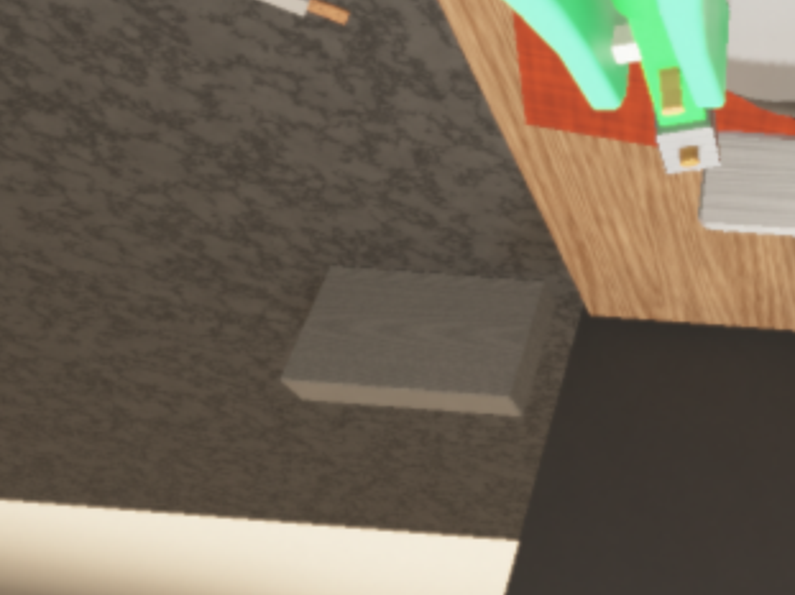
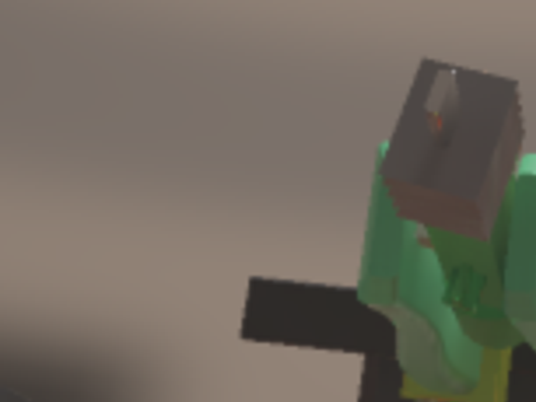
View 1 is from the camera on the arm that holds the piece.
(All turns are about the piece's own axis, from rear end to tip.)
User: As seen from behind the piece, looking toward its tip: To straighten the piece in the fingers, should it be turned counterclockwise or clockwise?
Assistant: Clockwise
